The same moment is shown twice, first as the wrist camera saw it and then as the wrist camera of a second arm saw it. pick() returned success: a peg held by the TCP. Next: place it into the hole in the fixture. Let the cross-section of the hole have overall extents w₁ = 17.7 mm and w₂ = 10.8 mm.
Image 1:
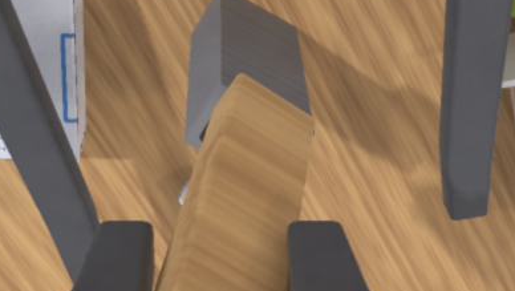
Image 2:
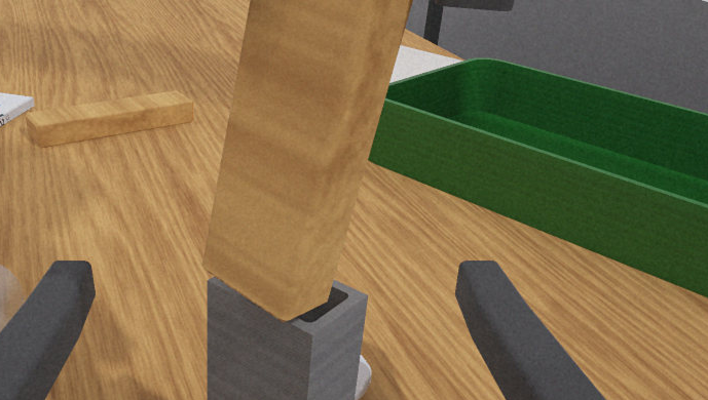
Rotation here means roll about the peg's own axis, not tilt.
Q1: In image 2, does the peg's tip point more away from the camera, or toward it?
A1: away
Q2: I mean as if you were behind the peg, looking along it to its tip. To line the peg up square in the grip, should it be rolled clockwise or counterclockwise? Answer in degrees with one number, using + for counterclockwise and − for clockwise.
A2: +31
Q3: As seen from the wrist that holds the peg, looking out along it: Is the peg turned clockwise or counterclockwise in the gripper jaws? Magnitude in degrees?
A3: clockwise, 31 degrees
